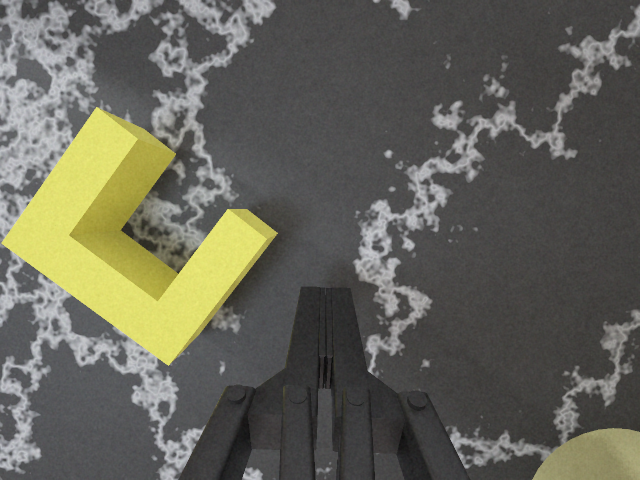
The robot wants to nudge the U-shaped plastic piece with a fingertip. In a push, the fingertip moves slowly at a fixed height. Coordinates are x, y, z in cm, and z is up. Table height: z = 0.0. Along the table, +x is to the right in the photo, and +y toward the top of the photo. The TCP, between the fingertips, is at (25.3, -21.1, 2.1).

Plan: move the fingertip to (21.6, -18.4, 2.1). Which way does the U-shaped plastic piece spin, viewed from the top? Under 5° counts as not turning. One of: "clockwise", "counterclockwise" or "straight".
counterclockwise

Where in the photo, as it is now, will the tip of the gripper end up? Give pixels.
(228, 234)

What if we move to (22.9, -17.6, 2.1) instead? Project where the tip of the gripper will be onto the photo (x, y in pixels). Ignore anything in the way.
(263, 212)
